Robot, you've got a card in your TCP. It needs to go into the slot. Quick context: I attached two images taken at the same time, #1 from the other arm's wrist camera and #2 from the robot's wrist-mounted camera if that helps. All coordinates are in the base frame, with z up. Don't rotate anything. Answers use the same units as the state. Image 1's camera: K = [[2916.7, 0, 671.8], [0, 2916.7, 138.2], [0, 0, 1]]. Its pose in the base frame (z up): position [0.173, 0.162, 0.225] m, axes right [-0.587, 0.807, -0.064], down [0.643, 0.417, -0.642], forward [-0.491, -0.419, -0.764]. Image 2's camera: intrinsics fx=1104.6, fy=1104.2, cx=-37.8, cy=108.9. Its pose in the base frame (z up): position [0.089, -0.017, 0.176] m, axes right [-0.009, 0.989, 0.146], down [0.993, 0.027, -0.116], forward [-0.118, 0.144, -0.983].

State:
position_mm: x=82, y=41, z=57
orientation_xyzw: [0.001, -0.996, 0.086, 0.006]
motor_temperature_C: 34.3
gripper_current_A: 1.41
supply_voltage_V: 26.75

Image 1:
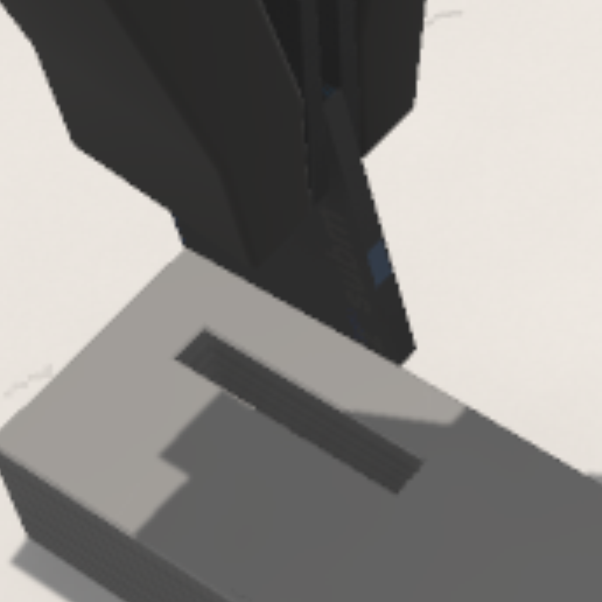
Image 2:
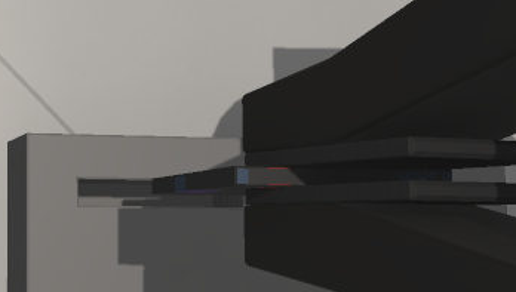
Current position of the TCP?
x=82, y=41, z=57
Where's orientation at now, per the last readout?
[0.001, -0.996, 0.086, 0.006]
